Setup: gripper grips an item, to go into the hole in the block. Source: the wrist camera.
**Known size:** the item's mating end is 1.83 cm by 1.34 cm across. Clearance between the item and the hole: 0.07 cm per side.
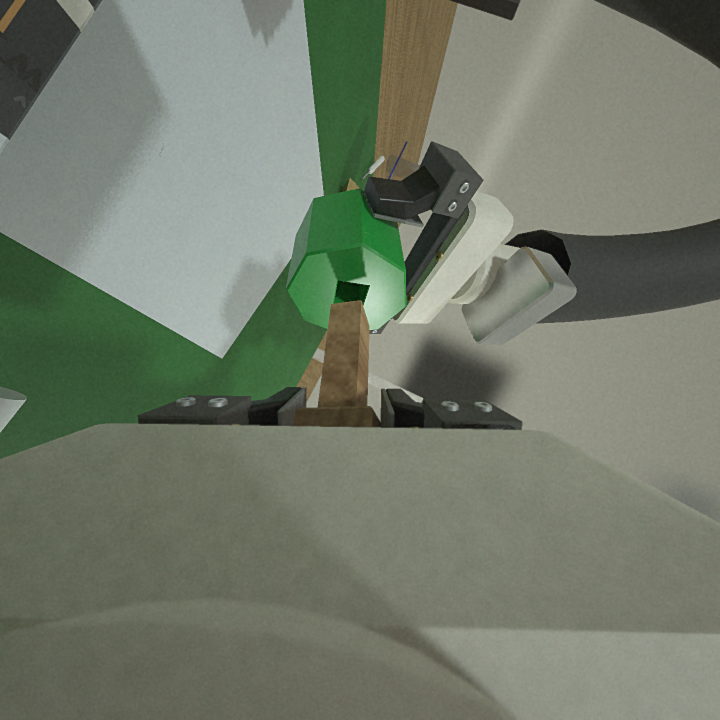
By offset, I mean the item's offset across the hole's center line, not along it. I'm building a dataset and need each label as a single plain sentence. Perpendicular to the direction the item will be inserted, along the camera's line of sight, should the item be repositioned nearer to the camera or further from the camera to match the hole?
It should be repositioned further from the camera.
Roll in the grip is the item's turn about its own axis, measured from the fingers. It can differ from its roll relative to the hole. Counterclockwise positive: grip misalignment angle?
+13°
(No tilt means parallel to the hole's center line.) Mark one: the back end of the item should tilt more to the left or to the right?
right
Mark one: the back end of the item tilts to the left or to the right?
left
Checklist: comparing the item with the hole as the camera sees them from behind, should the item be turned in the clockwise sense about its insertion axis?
Yes
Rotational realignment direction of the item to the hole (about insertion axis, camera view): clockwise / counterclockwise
clockwise
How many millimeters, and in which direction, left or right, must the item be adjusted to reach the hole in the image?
0.8 mm, left
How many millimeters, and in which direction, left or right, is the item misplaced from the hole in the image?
0.8 mm, right
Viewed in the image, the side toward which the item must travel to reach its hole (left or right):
Left
